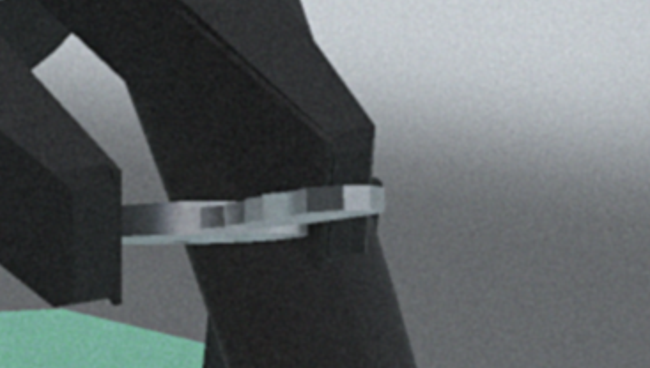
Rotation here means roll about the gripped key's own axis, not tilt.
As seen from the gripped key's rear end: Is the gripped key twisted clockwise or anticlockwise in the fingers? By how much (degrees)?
Anticlockwise, 8 degrees
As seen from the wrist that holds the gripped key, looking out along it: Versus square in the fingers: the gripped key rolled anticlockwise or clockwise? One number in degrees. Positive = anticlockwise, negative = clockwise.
8
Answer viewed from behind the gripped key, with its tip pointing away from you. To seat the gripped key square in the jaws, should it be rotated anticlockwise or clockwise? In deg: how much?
Clockwise, 8 degrees
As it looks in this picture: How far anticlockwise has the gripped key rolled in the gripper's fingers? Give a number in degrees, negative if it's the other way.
-8
